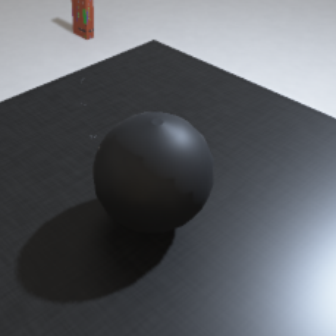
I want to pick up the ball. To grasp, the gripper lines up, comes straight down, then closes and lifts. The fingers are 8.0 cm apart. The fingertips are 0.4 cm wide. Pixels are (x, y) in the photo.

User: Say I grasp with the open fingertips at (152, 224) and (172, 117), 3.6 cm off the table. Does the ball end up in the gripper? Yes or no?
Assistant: Yes
